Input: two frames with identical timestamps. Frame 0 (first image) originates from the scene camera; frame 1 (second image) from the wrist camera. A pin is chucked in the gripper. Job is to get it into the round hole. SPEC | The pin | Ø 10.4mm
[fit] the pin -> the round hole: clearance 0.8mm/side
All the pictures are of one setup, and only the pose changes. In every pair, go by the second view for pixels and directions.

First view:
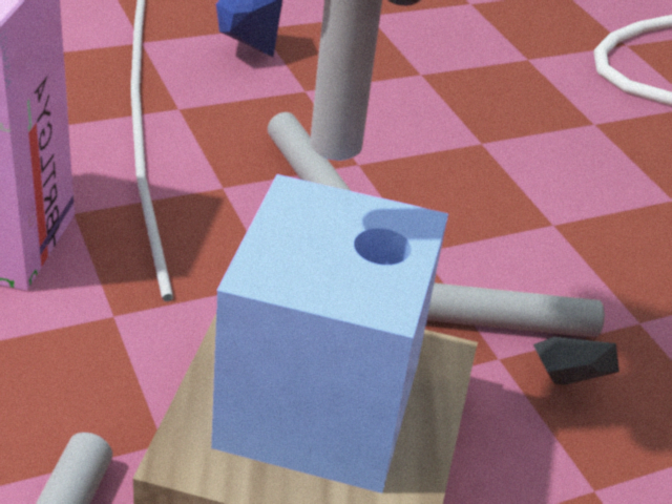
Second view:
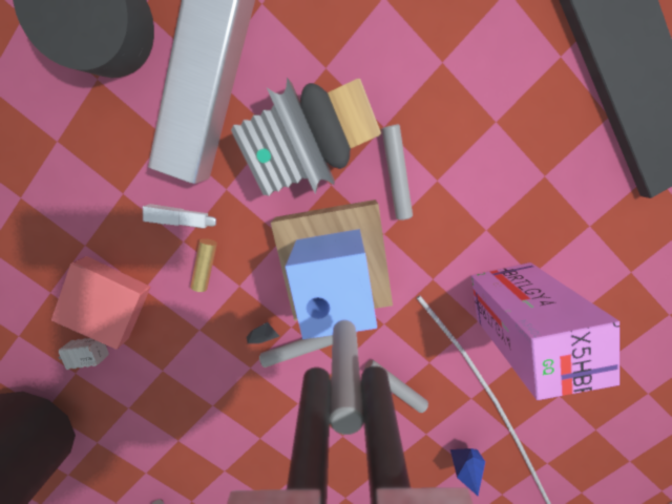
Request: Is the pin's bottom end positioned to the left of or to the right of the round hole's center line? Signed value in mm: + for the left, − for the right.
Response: -13
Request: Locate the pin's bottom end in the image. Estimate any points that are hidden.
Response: [344, 329]
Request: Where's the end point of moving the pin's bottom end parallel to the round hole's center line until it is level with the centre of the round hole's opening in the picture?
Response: [343, 309]
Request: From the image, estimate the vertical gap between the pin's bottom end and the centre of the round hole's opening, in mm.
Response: 20

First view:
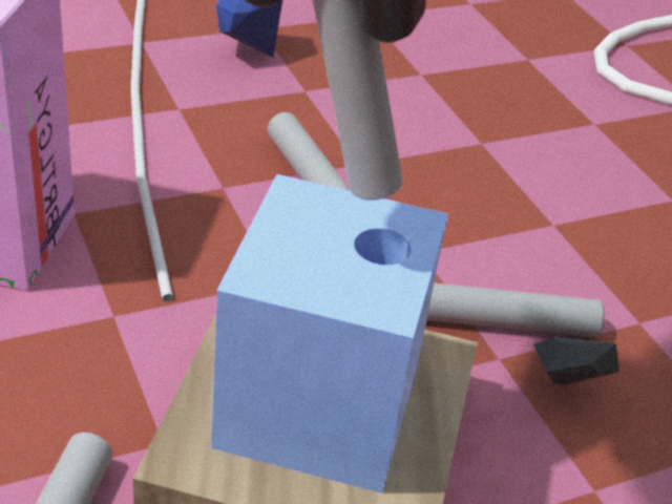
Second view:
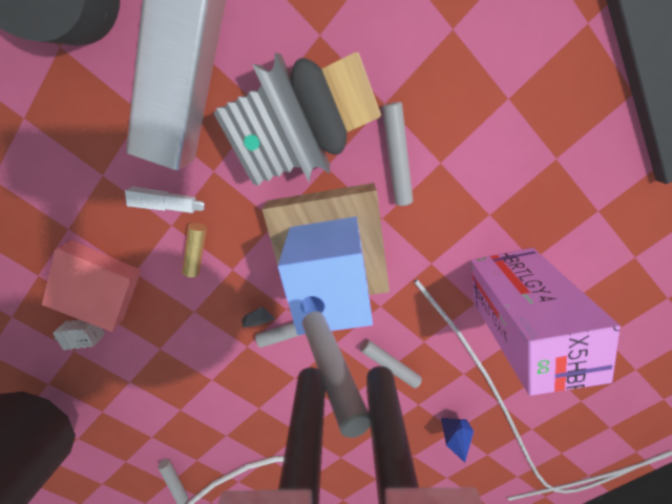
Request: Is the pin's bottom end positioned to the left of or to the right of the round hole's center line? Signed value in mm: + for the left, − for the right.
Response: -1
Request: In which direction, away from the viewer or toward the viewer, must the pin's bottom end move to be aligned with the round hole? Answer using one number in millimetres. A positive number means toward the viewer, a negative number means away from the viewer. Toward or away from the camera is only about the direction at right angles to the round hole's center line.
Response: -5
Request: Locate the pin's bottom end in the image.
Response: [313, 320]
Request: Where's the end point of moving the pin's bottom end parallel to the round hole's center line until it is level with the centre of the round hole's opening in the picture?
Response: [315, 298]
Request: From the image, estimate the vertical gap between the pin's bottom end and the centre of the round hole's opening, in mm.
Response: 17

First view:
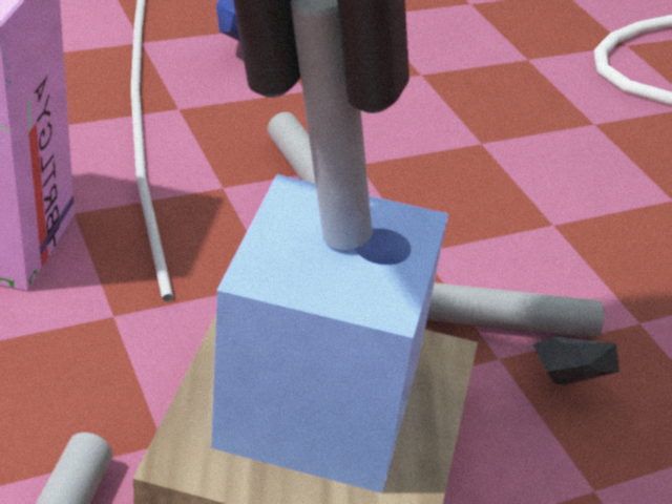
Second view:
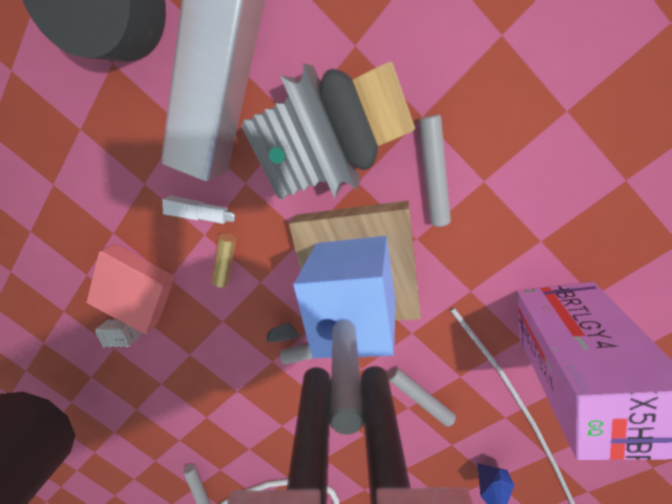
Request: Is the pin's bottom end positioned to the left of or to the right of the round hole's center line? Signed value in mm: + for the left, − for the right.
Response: -7
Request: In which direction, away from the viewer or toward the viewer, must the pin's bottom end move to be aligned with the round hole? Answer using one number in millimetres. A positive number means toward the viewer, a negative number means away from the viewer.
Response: -3
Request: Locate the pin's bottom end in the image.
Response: [344, 329]
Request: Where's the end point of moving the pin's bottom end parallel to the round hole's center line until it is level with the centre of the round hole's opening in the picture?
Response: [344, 328]
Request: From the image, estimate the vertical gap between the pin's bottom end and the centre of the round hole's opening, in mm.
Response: 1

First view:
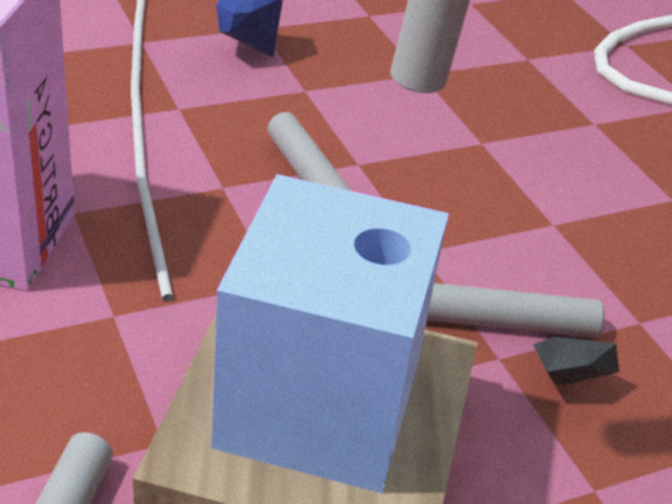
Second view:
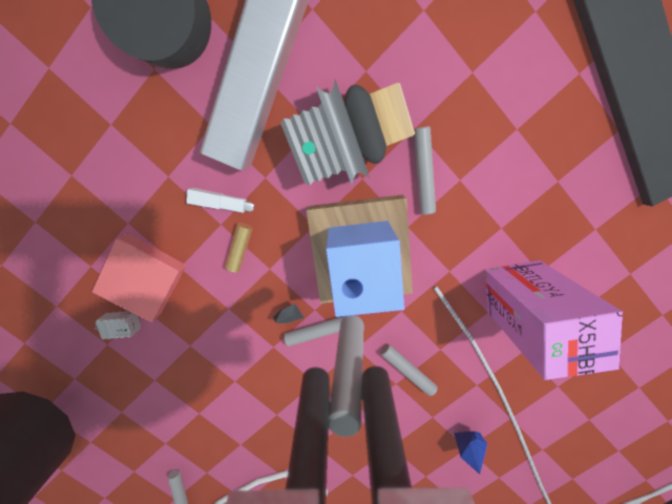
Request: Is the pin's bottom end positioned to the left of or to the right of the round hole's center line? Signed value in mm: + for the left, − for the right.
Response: +2
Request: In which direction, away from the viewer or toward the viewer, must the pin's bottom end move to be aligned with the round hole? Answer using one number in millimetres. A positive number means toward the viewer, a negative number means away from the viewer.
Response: -1
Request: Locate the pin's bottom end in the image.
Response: [351, 324]
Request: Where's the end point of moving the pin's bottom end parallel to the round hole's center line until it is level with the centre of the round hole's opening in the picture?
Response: [349, 287]
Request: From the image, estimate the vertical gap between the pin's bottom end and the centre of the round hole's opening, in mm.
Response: 40

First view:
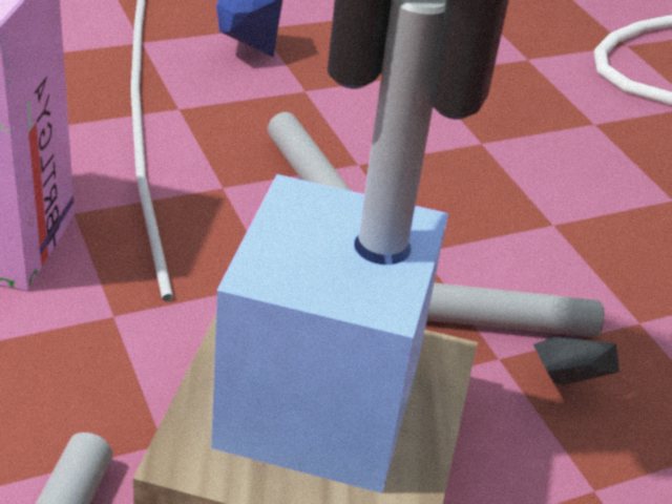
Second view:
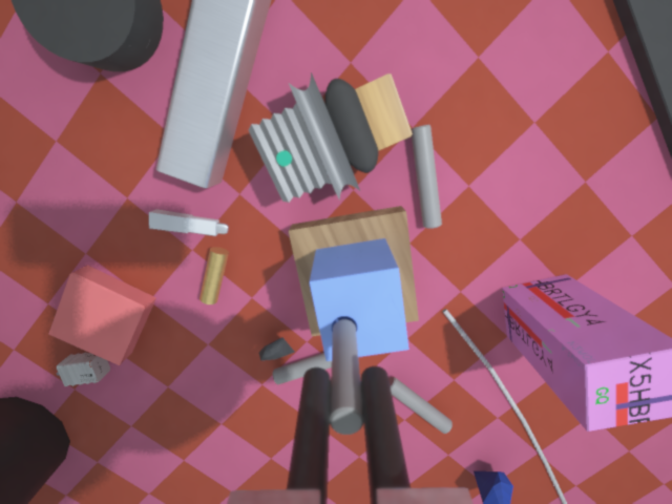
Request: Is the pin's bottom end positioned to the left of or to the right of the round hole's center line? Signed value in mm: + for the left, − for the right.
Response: 0
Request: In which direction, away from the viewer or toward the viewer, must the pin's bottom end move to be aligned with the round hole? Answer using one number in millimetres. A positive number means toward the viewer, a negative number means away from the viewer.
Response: 0
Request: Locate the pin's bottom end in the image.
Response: [344, 329]
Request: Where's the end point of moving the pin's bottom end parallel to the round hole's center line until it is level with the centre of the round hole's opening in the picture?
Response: [344, 327]
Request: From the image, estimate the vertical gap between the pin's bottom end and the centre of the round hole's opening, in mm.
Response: 1

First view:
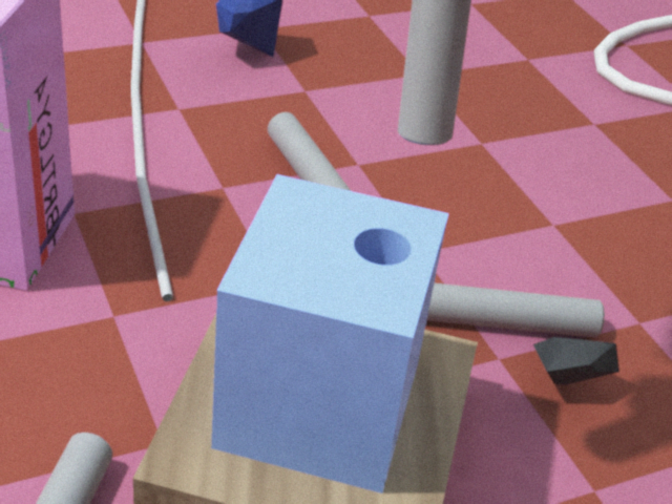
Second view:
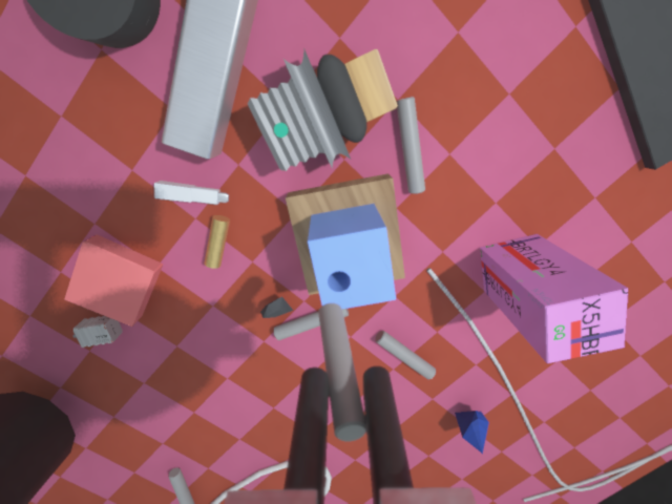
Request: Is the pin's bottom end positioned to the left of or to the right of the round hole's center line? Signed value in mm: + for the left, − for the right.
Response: +5
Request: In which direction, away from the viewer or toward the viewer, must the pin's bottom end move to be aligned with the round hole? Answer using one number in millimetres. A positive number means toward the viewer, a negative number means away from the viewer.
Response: -1
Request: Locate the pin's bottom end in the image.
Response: [330, 310]
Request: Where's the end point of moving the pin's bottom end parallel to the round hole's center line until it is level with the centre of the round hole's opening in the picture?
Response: [329, 280]
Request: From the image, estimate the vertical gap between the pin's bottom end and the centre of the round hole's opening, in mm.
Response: 29
